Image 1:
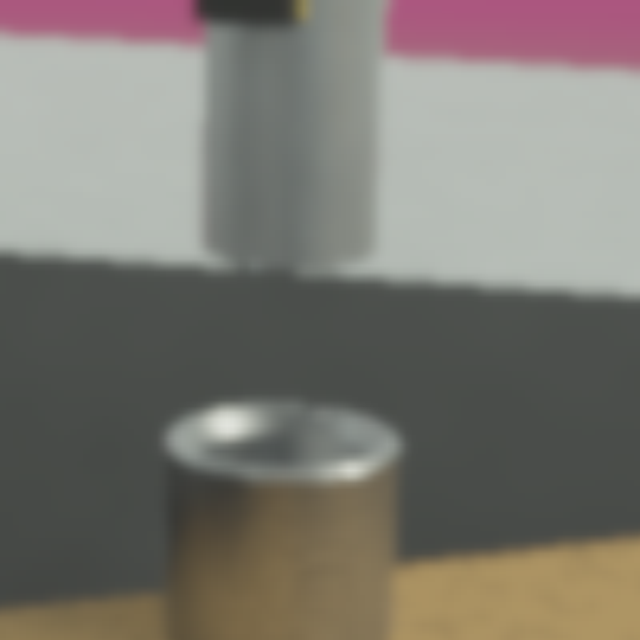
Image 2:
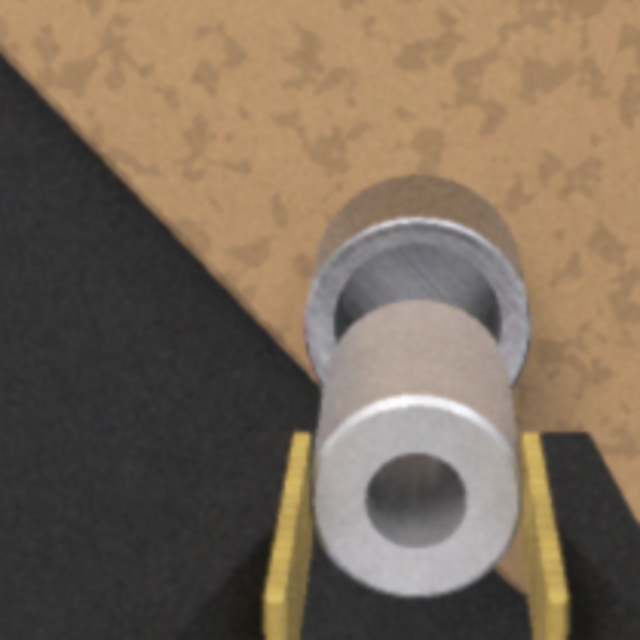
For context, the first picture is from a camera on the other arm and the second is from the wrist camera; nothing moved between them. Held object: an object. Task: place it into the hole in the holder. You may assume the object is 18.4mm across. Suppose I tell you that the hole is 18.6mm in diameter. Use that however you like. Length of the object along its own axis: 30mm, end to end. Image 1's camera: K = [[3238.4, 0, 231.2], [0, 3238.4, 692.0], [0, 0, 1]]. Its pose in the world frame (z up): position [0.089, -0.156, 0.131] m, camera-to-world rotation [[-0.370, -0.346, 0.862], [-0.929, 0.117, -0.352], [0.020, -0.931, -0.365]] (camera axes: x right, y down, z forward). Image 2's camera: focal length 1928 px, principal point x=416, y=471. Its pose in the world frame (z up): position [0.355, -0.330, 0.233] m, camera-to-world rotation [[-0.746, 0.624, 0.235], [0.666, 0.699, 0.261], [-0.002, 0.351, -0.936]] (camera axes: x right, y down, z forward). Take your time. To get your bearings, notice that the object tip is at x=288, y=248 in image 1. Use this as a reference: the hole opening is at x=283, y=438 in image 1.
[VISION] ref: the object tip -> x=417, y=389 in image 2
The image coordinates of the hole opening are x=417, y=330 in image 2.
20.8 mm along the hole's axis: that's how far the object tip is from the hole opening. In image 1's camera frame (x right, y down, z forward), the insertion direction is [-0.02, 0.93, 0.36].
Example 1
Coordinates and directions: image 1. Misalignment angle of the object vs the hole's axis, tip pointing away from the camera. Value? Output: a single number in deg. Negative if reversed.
0

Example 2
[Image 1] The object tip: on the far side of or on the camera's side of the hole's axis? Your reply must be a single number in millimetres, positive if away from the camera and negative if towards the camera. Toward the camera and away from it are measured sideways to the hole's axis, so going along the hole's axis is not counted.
0.0

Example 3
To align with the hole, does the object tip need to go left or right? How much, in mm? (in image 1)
left, 0.1 mm
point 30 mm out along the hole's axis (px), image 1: x=290, y=160
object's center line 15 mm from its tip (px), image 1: x=292, y=105
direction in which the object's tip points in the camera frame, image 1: [-0.02, 0.93, 0.36]
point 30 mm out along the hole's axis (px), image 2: x=417, y=419
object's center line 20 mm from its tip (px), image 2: x=416, y=458
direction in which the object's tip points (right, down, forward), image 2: [0.00, -0.35, 0.94]
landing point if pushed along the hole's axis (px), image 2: x=417, y=330
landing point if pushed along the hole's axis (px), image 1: x=283, y=438
